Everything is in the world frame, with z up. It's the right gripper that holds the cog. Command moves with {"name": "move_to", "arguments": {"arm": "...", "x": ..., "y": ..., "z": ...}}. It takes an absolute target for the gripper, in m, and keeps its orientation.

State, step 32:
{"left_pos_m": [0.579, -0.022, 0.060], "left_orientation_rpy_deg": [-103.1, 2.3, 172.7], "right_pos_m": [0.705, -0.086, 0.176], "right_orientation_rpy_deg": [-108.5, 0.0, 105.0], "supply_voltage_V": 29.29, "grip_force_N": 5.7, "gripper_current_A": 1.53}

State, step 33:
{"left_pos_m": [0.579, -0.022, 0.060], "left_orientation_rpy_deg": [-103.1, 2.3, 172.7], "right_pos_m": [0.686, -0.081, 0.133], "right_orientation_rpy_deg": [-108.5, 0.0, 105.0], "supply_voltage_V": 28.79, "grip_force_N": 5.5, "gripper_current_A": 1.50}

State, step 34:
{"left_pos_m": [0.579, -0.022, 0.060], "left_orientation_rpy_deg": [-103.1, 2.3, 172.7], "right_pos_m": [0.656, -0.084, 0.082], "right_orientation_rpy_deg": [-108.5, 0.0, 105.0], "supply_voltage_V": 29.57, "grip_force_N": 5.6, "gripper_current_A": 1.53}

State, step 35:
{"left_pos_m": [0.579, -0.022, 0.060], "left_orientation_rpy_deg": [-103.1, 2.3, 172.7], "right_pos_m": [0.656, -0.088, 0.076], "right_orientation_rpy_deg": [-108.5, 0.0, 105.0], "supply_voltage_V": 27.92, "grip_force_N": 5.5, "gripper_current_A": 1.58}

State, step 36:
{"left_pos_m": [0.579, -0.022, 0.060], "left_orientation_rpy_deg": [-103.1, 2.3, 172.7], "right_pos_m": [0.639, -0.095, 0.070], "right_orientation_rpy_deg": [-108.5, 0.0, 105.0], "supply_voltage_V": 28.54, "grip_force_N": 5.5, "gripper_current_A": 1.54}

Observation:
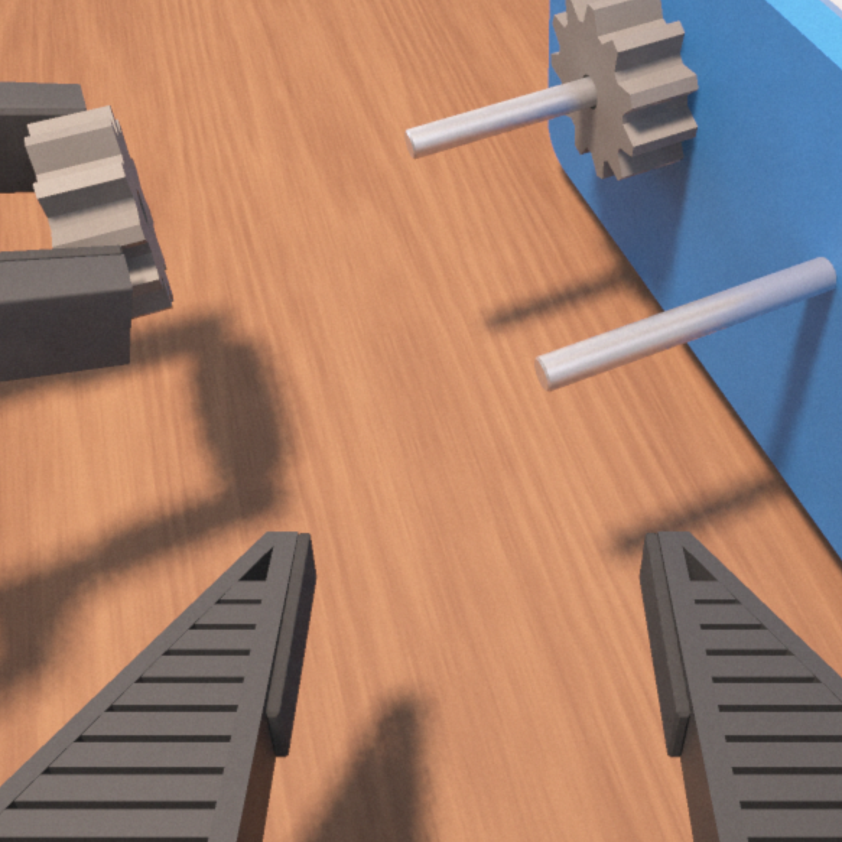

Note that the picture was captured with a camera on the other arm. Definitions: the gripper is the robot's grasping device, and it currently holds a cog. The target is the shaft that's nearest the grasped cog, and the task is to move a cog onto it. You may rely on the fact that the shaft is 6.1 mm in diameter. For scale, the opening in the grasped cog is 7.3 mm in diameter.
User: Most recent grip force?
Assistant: 5.5 N
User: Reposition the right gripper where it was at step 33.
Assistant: {"name": "move_to", "arguments": {"arm": "right", "x": 0.686, "y": -0.081, "z": 0.133}}
